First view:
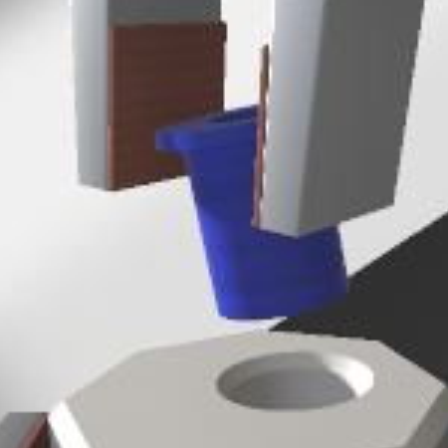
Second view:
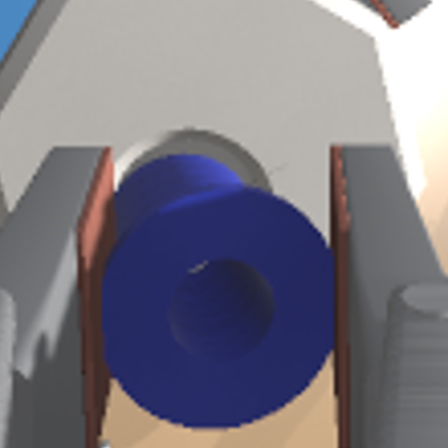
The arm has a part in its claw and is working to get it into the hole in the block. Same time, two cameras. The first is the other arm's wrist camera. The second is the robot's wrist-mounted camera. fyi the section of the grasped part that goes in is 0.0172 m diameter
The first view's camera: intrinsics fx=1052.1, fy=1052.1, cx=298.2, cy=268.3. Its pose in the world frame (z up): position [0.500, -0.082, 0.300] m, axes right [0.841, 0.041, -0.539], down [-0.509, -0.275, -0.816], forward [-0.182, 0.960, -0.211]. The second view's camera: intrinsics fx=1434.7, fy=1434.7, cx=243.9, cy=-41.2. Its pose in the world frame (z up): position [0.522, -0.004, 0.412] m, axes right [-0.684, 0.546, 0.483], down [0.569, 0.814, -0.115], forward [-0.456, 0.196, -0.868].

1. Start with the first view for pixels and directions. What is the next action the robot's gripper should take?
Tilt the part's tail end 8° right and 2° toward the camera, pivoting on its leading end. Shift the part 0.0010 m right and 0.0031 m away from the camera. Then push it straight in.
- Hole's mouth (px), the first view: x=294, y=379
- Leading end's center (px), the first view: x=283, y=298
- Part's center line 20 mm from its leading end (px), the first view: x=253, y=145
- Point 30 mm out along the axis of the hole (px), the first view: x=284, y=158
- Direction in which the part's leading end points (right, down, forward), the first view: [0.19, 0.95, 0.24]
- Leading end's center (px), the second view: x=179, y=230
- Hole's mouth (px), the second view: x=186, y=215
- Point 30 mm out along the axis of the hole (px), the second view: x=196, y=327
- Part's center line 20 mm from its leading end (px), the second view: x=214, y=295
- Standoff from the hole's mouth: 0.0125 m
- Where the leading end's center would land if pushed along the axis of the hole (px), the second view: x=176, y=191
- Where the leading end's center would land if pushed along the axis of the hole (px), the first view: x=287, y=388
